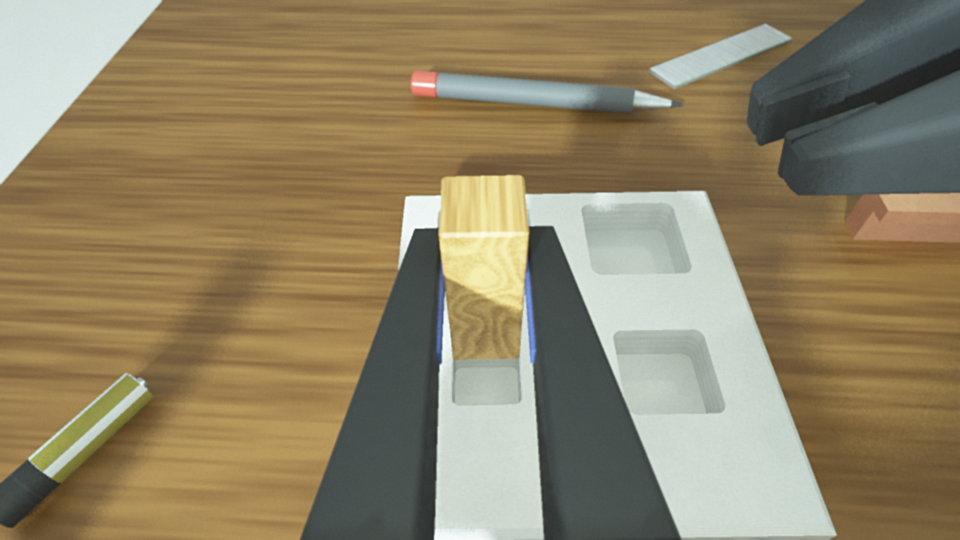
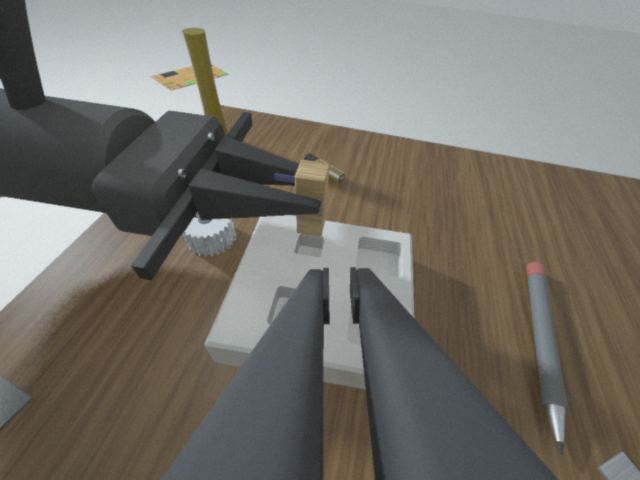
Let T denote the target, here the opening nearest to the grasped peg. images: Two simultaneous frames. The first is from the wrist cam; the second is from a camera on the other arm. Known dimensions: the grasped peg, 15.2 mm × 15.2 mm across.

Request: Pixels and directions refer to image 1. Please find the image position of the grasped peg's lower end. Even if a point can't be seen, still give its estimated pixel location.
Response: (485,331)

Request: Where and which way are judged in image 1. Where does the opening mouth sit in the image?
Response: (486,372)

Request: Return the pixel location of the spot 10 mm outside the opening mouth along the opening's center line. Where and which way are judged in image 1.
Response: (485,352)

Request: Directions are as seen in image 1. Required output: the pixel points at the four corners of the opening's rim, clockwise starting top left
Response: (453,344), (518,343), (522,403), (451,404)

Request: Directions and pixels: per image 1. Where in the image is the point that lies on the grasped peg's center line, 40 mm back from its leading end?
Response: (483,208)

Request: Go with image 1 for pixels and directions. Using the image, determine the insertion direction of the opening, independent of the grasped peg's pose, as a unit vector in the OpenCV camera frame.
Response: [0.02, 0.63, 0.77]

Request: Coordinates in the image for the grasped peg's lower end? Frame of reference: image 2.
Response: (311,226)

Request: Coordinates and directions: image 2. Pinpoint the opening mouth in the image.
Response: (309,244)

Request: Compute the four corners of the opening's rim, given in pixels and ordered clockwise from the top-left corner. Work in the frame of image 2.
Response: (299,233), (325,237), (320,257), (293,252)

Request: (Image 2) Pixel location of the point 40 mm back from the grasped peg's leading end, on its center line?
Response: (312,171)

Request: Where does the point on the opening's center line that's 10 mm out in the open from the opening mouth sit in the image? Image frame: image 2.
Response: (310,234)

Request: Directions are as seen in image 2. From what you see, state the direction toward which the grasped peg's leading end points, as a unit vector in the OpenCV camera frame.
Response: [-0.07, 0.65, 0.76]

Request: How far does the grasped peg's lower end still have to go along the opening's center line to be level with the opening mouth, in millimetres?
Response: 17.7 mm

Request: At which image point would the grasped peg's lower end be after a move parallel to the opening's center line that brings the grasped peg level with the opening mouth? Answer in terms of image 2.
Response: (310,245)

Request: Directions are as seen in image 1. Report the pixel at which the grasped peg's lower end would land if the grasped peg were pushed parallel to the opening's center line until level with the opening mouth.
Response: (486,369)

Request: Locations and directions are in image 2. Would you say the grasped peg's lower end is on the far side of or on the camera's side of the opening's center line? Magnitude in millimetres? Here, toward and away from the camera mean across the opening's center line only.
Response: camera's side, 0.2 mm

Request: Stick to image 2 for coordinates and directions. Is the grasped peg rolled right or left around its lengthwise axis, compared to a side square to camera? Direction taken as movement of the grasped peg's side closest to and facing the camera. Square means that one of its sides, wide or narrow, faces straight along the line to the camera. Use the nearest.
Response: left

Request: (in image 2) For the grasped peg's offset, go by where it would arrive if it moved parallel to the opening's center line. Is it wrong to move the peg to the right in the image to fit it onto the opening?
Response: Yes

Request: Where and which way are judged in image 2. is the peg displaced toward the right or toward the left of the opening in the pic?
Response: toward the right
